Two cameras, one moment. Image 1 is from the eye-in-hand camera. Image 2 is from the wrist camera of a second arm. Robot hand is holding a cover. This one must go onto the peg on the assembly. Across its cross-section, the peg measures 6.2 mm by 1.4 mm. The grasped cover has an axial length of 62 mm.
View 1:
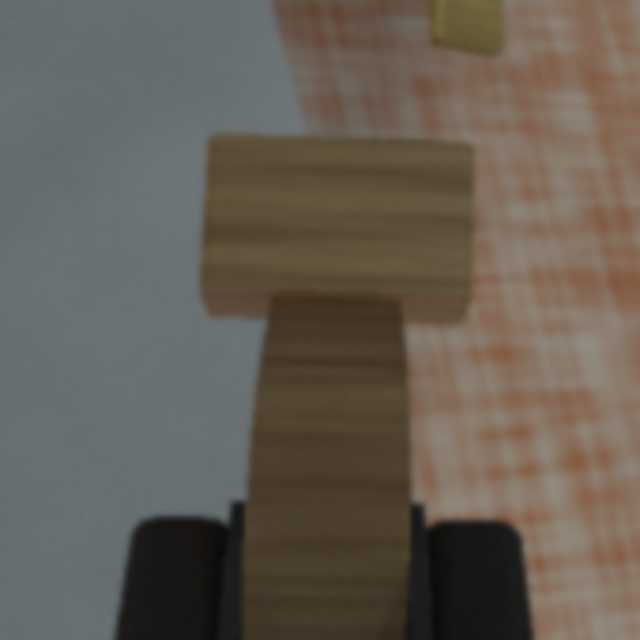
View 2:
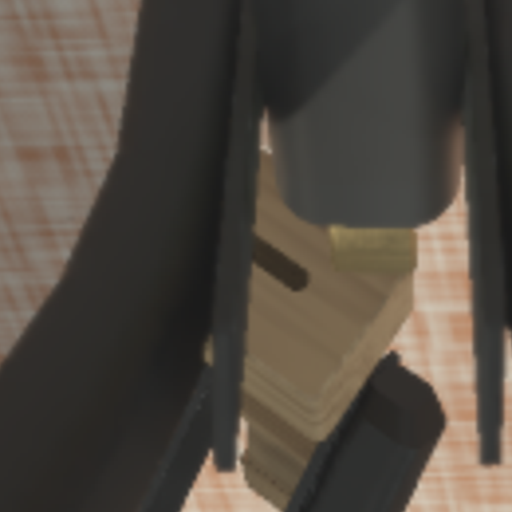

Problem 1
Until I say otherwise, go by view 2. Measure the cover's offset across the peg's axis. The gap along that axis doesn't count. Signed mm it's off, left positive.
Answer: 8 mm
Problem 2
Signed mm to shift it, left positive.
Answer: -8 mm
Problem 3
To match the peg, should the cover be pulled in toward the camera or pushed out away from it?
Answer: Pulled in
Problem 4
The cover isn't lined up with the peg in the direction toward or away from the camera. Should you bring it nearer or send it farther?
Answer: Nearer
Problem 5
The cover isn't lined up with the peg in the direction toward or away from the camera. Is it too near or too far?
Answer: Too far
